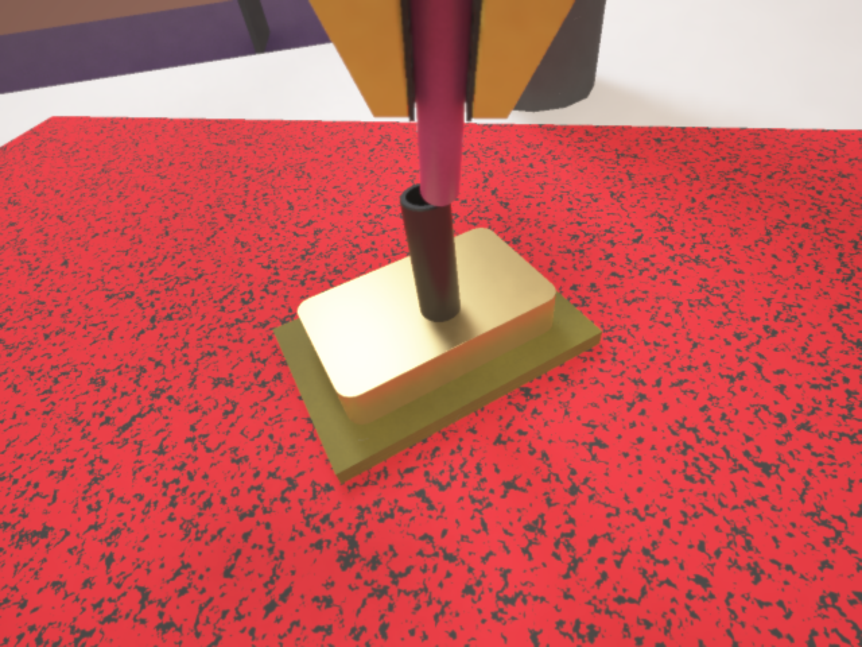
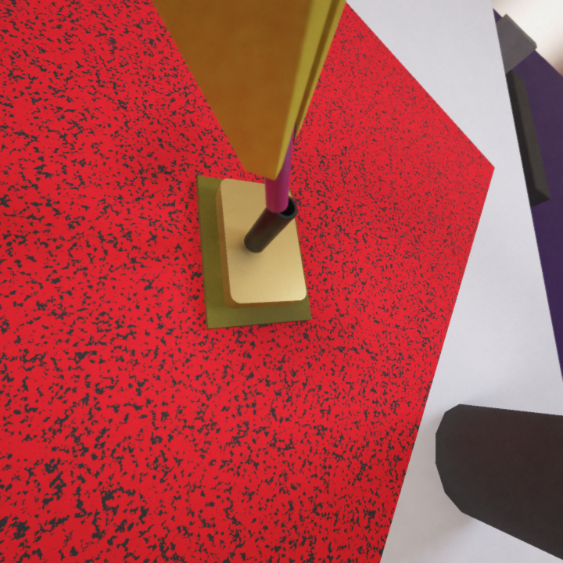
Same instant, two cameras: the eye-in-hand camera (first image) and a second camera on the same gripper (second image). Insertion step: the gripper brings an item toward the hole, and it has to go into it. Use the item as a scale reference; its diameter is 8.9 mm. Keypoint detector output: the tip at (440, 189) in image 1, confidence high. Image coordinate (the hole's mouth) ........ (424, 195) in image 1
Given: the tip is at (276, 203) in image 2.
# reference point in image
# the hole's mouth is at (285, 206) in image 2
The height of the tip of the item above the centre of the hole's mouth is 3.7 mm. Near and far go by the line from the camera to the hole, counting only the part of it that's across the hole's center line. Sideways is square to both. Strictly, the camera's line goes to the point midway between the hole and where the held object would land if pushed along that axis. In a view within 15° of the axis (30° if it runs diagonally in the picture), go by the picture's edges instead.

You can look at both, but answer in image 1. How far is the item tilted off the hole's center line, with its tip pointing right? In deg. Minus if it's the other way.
-4

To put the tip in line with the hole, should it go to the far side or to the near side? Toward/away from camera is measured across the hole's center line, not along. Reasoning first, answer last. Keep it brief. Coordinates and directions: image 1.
Image 1: tip at (440, 189), hole at (424, 195)
Image 2: tip at (276, 203), hole at (285, 206)
Let g be the gap along the axis, d the offset away from image 1's camera, and s the offset to the right in image 1
s ≈ 3.8 mm
In image 1 it looks 0.7 mm out along the axis: 0.85 g + 0.52 d - 0.01 s = 0.7
In image 2 it looks -3.2 mm across the axis (right is positive): 0.95 d + 0.3 s = -3.2
Solving: g = 3.7 mm, d = -4.6 mm
=> Far side

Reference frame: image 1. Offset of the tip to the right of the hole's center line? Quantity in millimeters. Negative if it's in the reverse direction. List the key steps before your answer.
Tip at (440, 189), hole at (424, 195)
Gap along the axis ≈ 3.7 mm
Pushed straight in, it lands at (441, 203)
Its miss has a component of 16.0 px right
Scale that way ≈ 4.24 px/mm
Offset = 16.0 / 4.24 = 3.8 mm
=> 3.8

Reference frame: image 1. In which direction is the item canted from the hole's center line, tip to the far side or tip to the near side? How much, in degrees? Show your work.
If it were straight, the item would be seen about 59° from end-on
It's seen about 37° from end-on
Its rear end leans 59 - 37 = 22° to the near side, so its tip points to the far side
=> Far side, 22°

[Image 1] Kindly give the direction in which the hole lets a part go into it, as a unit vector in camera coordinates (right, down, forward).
[0.09, 0.66, 0.74]

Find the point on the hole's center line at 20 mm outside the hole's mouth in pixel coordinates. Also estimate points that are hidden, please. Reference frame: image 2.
(309, 176)

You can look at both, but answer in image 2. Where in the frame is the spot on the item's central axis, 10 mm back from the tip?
(276, 186)

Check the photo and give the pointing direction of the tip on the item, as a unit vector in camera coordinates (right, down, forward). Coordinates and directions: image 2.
[-0.02, 0.34, 0.94]

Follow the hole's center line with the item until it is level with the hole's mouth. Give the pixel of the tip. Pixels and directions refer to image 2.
(272, 207)
